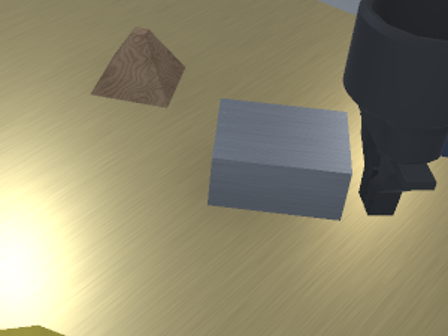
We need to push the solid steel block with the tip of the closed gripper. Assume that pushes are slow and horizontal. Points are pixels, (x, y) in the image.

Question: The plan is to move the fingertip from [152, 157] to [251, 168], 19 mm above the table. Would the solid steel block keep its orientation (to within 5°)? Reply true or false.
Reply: false
